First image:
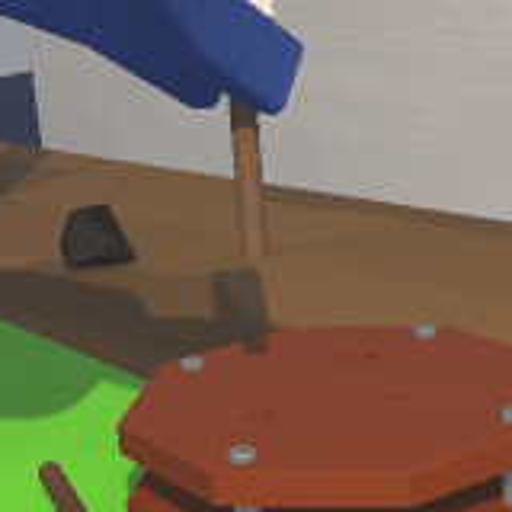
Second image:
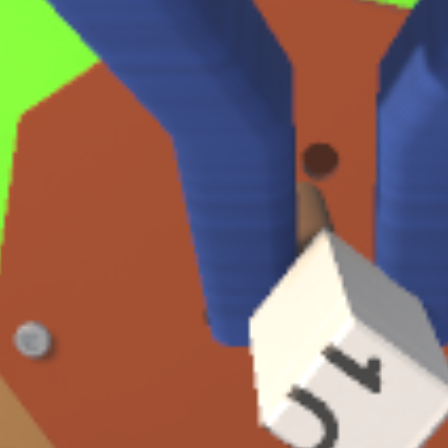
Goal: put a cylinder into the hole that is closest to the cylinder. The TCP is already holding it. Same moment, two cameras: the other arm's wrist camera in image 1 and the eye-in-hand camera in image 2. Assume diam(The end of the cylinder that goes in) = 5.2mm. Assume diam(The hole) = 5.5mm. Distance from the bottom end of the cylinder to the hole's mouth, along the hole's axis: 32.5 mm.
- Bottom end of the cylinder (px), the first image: (255, 256)

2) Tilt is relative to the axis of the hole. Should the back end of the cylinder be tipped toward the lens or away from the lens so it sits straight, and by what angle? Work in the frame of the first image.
Toward the lens, 7°
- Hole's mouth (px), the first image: (259, 416)
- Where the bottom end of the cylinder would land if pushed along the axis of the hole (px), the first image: (267, 417)
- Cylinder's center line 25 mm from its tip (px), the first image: (244, 121)
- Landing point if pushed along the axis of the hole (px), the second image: (308, 165)
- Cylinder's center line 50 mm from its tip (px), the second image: (340, 332)
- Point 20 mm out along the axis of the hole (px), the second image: (318, 183)
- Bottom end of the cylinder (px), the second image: (303, 202)
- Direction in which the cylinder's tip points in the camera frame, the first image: [0.08, 0.96, 0.28]

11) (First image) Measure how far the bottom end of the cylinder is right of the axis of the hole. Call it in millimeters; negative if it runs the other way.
1.6

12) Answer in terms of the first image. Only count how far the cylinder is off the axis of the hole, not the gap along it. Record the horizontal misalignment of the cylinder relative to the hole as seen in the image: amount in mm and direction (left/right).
1.6 mm right
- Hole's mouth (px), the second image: (320, 162)

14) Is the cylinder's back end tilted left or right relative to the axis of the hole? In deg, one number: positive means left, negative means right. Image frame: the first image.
0

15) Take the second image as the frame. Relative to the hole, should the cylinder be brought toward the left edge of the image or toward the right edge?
It should be brought toward the right edge.

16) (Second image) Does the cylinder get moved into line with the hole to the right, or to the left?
right
